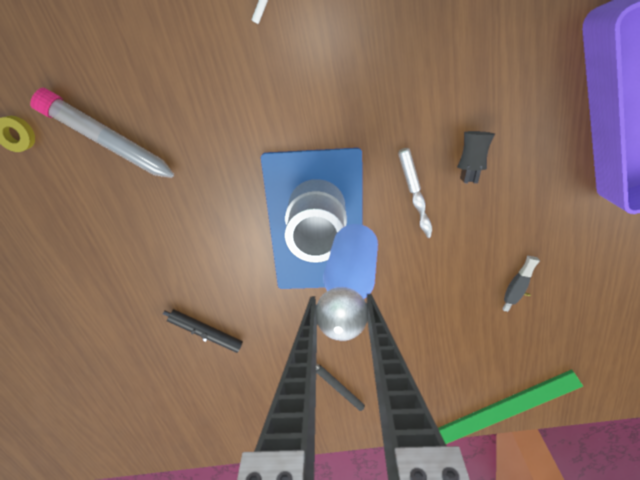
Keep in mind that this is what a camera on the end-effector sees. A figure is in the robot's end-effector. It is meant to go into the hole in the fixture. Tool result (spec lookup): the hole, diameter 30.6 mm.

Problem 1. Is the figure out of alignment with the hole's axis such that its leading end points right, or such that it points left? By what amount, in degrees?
right, 9°
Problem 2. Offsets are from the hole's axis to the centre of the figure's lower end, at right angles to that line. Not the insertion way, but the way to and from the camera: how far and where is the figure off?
2.8 mm too close to the camera
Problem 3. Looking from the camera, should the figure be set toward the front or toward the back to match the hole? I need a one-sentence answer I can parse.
It should be set toward the back.
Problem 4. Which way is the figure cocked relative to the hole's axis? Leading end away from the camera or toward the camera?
away
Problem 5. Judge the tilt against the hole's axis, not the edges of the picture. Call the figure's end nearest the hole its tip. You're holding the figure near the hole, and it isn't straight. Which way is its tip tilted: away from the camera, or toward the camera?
away
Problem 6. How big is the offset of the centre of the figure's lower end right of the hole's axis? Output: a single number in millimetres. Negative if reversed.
26.3
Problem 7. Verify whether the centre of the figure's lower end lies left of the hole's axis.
no
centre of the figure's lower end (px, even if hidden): (355, 243)
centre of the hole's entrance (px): (315, 236)
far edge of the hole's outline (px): (316, 256)
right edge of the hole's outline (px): (337, 235)
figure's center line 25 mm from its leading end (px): (351, 263)
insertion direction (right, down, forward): [0.02, -0.49, 0.87]
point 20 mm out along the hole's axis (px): (314, 251)
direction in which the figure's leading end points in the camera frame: [0.17, -0.45, 0.88]
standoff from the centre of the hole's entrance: 16.7 mm
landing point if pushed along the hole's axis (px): (354, 231)
